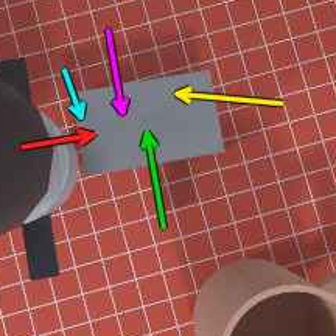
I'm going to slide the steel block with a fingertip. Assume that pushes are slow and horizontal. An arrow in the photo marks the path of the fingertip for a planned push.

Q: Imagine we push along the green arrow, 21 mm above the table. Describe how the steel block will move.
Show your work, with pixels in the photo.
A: The push goes from [163, 227] to [147, 133].
In the photo, it goes mostly up.
The center of mass is at [146, 124].
The push's line passes through the center of mass.
Pushing up, through the center of mass, slides it with almost no turn.
Answer: It slides along with almost no turn.
